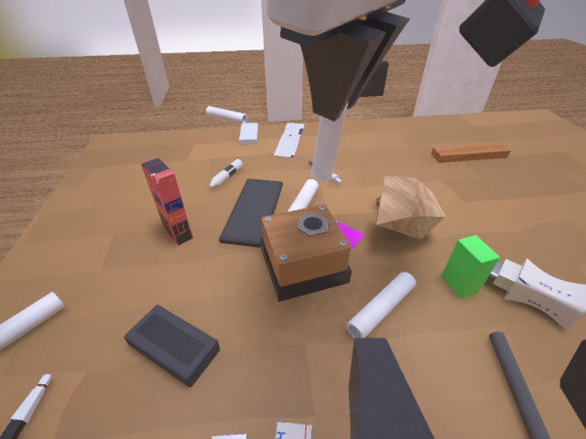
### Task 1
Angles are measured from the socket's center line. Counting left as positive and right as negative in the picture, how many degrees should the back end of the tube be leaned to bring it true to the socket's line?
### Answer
5°
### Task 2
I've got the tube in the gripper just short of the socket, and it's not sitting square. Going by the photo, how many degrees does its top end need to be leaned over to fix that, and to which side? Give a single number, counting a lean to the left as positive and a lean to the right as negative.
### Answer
5°
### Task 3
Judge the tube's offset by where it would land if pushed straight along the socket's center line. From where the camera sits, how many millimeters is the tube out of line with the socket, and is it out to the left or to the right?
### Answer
4.7 mm, to the right
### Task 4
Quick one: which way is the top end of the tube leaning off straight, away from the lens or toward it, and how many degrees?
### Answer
Toward the lens, 4°
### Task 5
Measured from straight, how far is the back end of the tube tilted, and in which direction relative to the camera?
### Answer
4°, toward the camera
